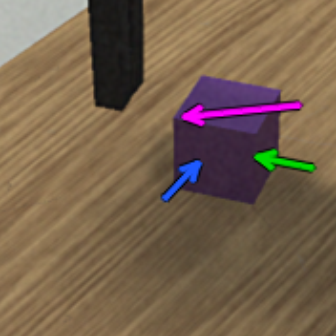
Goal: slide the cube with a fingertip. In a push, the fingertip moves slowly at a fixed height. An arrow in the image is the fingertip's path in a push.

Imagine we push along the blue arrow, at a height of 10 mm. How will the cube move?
It slides, and turns clockwise by about 15° (seen from above).
